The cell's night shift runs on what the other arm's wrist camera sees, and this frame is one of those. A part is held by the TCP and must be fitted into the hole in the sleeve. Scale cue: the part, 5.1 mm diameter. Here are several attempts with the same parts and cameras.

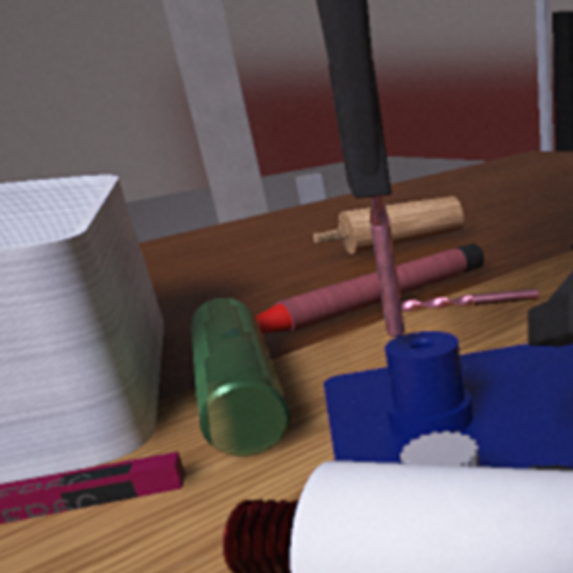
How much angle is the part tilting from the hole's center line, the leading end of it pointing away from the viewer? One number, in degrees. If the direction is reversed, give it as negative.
0
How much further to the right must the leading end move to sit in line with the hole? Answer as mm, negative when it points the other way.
6.7
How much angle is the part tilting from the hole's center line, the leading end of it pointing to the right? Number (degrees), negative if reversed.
0
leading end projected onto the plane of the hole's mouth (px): x=398, y=345

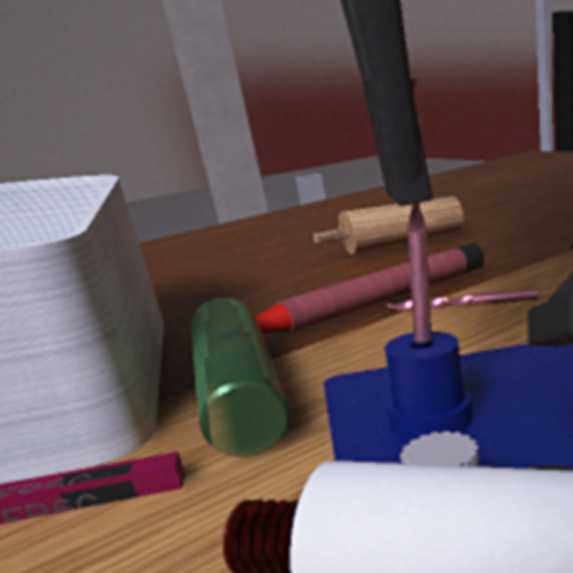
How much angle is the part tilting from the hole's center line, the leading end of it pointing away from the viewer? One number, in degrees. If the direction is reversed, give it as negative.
-6
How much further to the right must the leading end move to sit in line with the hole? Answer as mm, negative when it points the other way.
-0.5
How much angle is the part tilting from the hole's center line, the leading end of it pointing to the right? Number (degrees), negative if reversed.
-4
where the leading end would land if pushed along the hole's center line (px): x=423, y=342

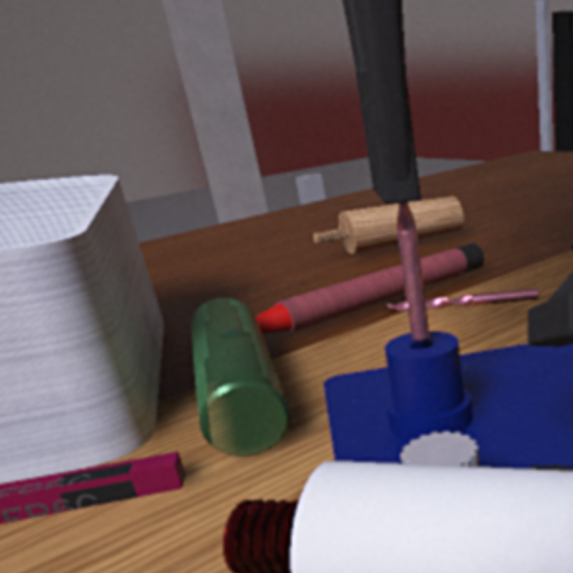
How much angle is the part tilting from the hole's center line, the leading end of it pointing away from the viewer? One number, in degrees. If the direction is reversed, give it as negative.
0
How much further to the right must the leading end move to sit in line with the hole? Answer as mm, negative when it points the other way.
0.0
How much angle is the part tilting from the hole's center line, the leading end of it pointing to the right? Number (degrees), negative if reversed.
0
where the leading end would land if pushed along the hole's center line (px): x=421, y=344

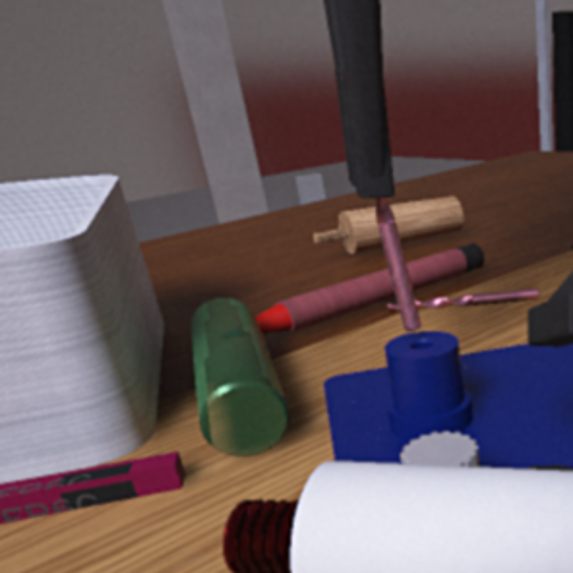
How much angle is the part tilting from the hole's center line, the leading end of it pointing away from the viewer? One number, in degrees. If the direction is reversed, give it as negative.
-7
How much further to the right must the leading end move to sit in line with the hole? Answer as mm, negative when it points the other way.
1.8
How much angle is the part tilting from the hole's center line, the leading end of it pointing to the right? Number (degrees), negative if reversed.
6
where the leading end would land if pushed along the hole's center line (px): x=414, y=336

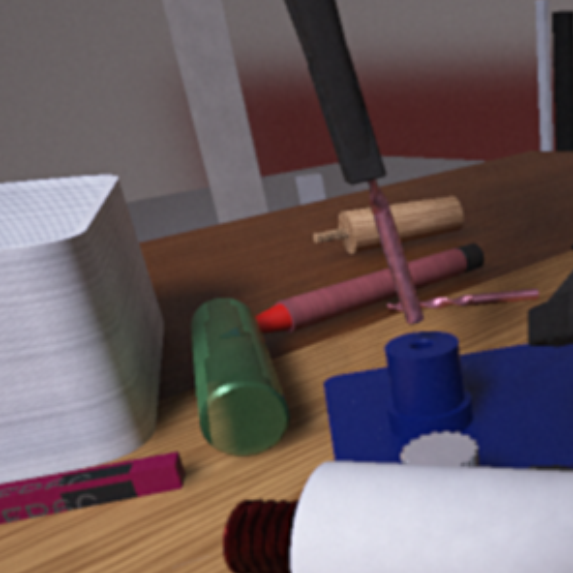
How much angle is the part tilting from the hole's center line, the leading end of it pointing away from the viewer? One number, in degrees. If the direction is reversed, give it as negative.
-5
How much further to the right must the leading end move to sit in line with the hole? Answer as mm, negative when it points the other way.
0.8
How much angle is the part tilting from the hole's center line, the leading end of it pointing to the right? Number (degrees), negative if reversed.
10
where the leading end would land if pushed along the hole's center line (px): x=418, y=342

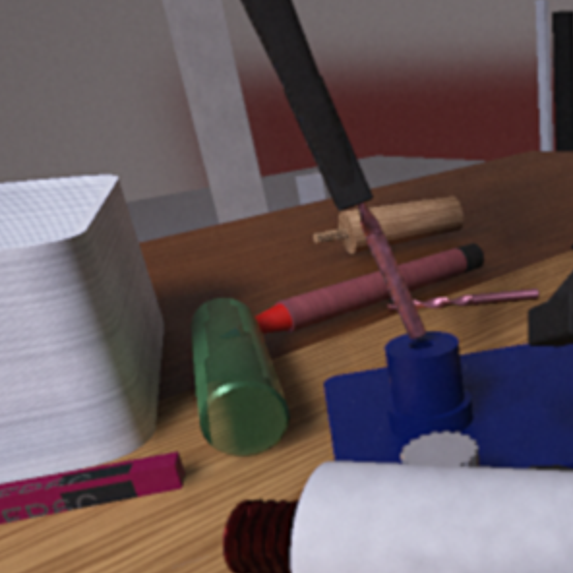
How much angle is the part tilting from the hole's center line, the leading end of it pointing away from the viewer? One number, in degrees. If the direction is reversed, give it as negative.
-4
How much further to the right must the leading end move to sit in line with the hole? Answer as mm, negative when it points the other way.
0.6
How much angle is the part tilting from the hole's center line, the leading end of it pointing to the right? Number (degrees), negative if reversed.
15
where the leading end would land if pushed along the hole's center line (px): x=419, y=342

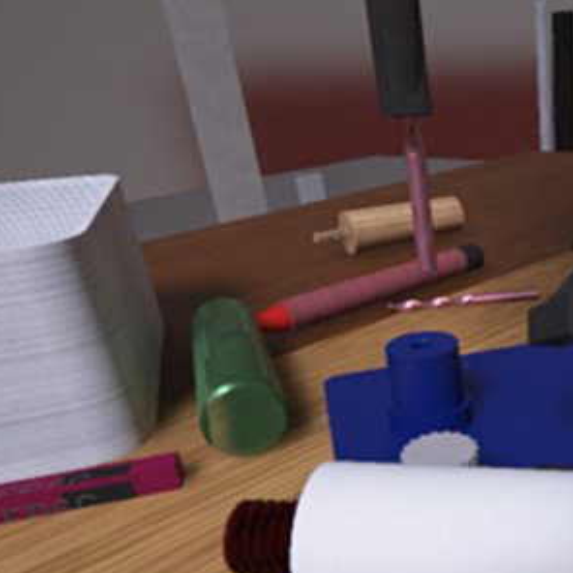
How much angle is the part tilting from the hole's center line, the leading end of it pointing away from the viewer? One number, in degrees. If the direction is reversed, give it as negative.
2
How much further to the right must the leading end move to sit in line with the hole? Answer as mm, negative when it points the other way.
-4.4
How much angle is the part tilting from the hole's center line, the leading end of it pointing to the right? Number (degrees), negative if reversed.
0
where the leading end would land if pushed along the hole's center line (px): x=436, y=341
